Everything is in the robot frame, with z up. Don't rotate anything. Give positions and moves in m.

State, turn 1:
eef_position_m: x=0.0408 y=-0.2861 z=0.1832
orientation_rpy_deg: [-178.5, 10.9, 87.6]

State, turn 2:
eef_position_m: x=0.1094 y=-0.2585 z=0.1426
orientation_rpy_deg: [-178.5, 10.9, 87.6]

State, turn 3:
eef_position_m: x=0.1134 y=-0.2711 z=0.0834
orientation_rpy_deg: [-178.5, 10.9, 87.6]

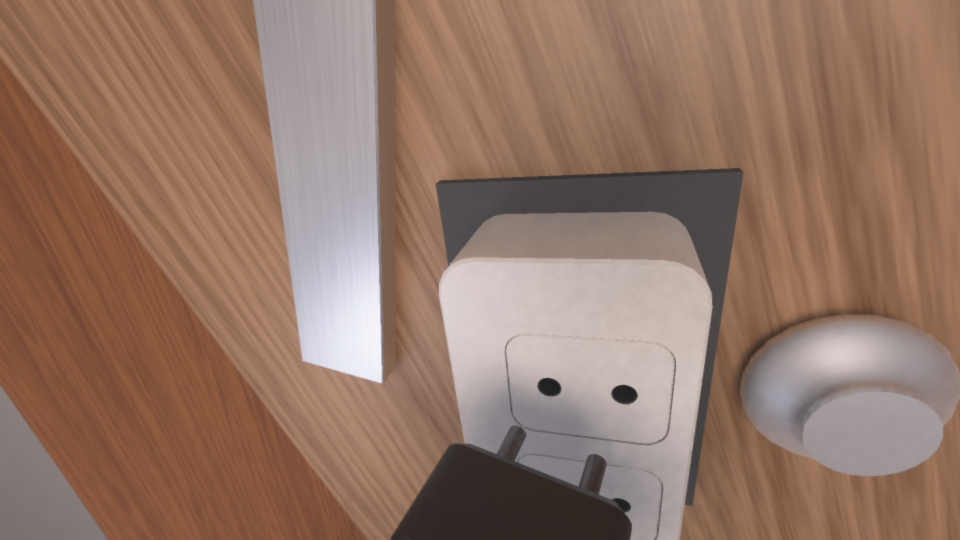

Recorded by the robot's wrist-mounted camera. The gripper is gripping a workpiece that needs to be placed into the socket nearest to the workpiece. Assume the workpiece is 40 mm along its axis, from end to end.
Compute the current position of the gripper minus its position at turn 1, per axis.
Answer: x=0.0726 y=0.0150 z=-0.0998
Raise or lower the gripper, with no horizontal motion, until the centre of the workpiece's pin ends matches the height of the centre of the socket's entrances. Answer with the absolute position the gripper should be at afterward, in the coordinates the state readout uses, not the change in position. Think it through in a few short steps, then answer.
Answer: Now at x=0.1134 y=-0.2711 z=0.0834
Move by x=0.0000 y=0.0000 z=-0.0164
x: 0.1134 + 0.0000 = 0.1134
y: -0.2711 + 0.0000 = -0.2711
z: 0.0834 - 0.0164 = 0.0670
Answer: x=0.1134 y=-0.2711 z=0.0670
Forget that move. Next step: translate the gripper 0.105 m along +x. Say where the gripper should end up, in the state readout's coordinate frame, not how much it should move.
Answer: x=0.2184 y=-0.2711 z=0.0834
